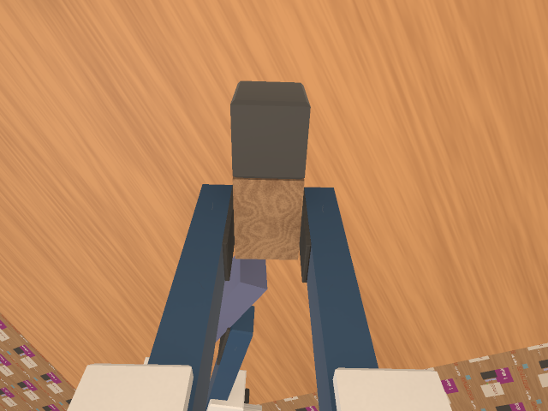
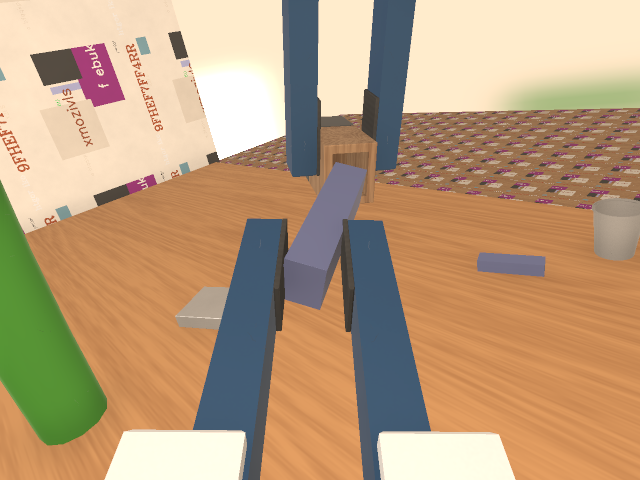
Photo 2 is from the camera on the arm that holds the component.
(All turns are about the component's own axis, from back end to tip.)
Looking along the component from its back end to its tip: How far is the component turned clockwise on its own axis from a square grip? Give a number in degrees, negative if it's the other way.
+6
